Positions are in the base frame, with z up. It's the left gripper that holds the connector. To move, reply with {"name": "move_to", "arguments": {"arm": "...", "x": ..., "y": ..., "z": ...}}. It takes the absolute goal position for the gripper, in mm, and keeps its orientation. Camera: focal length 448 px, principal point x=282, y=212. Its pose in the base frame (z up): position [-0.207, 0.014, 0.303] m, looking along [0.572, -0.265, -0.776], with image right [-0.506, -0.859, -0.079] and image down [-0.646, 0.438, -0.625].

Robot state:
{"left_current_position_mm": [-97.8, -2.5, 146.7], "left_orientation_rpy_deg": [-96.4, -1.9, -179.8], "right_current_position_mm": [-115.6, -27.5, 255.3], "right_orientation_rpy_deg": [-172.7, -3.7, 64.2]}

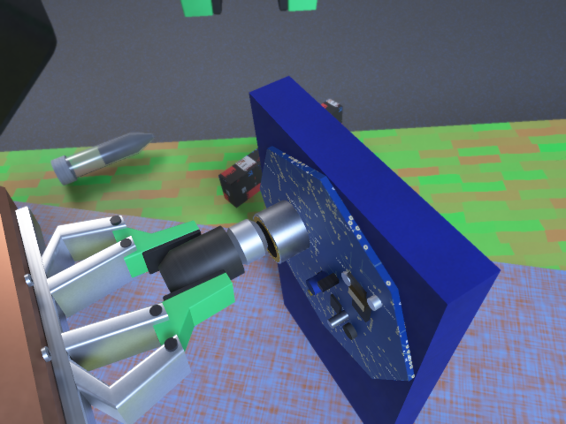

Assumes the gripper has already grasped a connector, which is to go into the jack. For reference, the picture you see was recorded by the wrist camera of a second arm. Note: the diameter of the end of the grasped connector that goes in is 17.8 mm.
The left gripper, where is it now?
[-97.8, -2.5, 146.7]
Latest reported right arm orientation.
[-172.7, -3.7, 64.2]
